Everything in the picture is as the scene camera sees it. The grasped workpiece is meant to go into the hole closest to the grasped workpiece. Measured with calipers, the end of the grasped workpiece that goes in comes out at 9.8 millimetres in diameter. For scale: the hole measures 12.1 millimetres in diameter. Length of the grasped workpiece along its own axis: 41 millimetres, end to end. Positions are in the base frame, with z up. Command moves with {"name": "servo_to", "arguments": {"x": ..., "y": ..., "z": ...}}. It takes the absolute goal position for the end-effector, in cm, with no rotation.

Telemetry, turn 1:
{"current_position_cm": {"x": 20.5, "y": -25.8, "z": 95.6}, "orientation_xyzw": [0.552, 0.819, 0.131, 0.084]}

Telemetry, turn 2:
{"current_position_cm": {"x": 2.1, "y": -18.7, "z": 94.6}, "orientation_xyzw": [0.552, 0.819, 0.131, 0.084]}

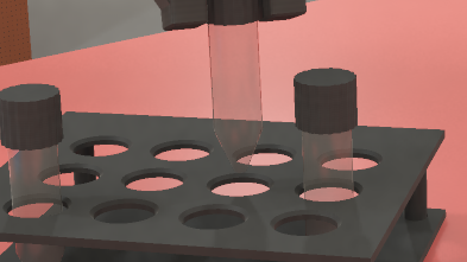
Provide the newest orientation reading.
[0.552, 0.819, 0.131, 0.084]
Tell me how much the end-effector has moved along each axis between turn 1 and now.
{"x": -18.4, "y": 7.1, "z": -1.0}
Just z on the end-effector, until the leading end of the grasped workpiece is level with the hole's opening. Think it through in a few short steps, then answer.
Now at {"x": 2.1, "y": -18.7, "z": 94.6}
Move by {"x": 0.0, "y": 0.0, "z": -0.3}
x: 2.1 + 0.0 = 2.1
y: -18.7 + 0.0 = -18.7
z: 94.6 - 0.3 = 94.3
Answer: {"name": "servo_to", "arguments": {"x": 2.1, "y": -18.7, "z": 94.3}}
